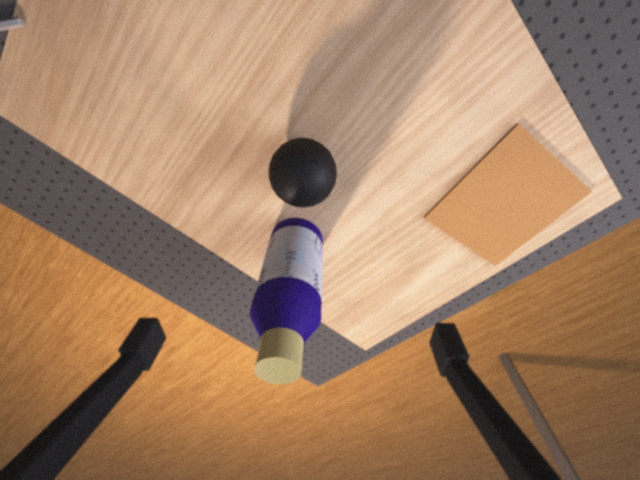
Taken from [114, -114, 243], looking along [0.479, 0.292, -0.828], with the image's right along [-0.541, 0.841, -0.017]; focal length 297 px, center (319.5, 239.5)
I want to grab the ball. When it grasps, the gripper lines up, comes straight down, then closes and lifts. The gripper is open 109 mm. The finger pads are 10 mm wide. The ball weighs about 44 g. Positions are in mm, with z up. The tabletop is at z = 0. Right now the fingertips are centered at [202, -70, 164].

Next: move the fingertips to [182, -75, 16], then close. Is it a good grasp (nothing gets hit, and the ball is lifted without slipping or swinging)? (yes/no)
yes
